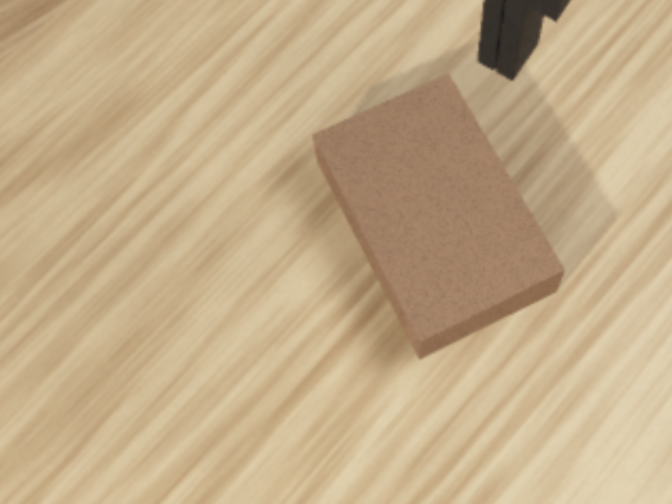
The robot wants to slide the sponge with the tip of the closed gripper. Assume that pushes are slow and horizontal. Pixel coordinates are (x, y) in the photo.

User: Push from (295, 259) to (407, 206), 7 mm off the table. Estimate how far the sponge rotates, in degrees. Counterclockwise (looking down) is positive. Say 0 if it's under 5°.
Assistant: -17
